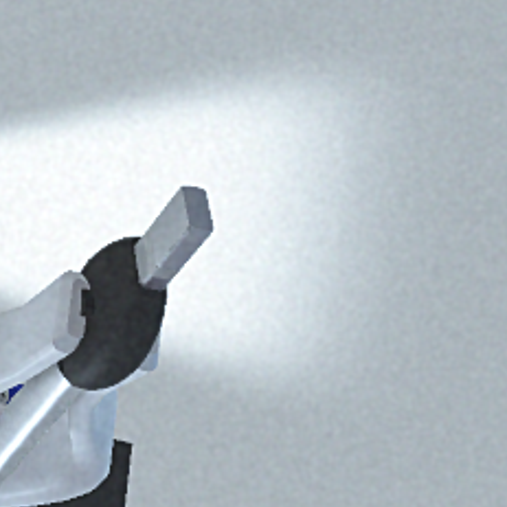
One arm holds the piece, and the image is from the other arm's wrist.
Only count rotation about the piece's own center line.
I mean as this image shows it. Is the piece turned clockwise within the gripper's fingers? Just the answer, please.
no
